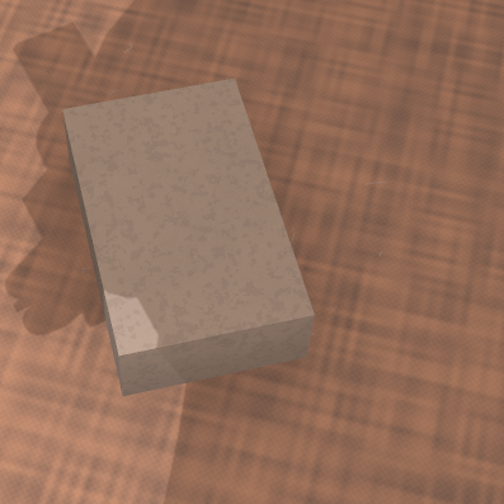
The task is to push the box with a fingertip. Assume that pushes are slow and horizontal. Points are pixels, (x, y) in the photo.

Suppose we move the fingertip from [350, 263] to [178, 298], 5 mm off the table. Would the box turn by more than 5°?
Yes.
